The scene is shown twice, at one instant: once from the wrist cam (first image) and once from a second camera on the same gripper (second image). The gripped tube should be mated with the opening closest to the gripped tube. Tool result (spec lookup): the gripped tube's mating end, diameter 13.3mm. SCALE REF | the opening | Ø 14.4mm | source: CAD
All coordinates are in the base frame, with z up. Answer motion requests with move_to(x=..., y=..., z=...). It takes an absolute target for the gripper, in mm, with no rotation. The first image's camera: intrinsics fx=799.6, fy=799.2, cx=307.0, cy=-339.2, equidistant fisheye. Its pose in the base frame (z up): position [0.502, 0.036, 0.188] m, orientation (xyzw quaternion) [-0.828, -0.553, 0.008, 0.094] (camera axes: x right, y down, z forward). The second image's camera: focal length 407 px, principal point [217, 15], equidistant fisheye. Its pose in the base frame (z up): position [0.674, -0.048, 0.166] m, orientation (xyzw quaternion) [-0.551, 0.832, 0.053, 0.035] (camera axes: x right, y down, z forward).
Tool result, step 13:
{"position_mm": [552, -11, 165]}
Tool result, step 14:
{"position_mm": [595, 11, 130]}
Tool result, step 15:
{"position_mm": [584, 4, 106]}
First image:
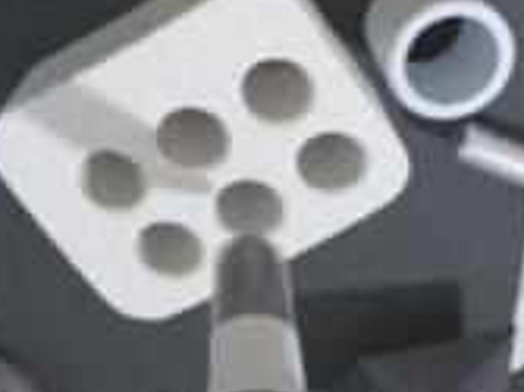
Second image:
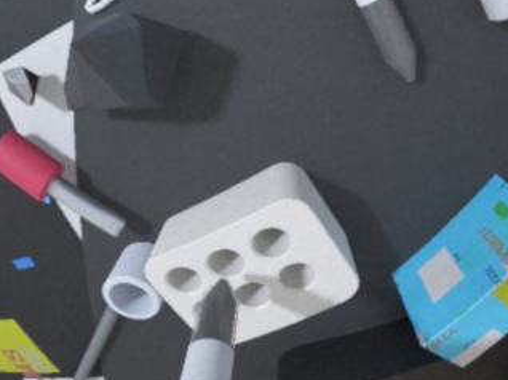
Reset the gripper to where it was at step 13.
move_to(x=552, y=-11, z=165)

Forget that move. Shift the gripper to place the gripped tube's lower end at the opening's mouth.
move_to(x=584, y=4, z=96)
